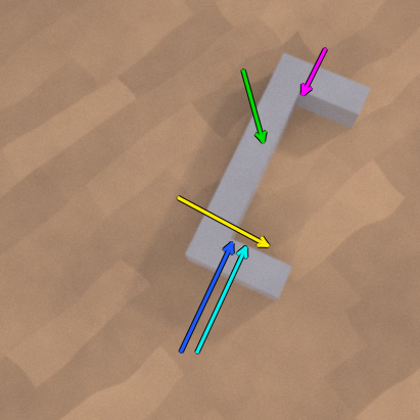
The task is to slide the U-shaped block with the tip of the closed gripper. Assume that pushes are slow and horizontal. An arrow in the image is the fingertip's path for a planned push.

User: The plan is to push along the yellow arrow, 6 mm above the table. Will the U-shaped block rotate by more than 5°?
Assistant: Yes
